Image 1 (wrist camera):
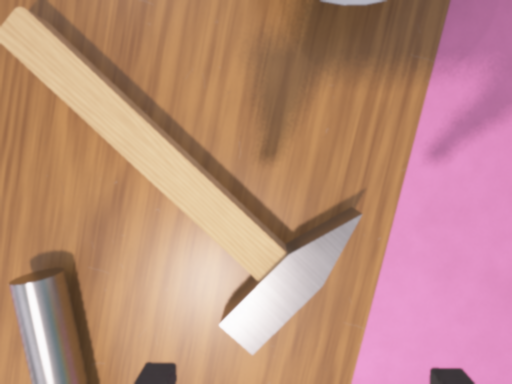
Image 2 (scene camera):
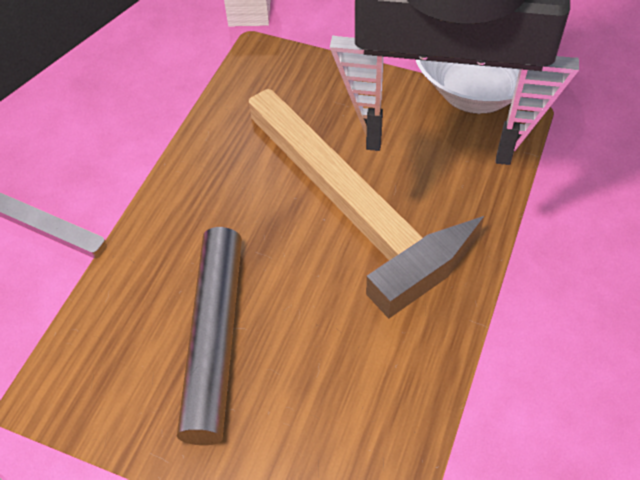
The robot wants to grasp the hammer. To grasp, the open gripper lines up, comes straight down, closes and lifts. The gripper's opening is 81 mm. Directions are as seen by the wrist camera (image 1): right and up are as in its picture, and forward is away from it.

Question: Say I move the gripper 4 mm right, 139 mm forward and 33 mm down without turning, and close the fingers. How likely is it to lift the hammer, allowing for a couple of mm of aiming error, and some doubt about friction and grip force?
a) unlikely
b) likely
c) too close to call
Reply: a

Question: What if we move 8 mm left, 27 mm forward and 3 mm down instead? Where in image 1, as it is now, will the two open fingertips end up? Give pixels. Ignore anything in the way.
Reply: (172, 345) and (374, 348)
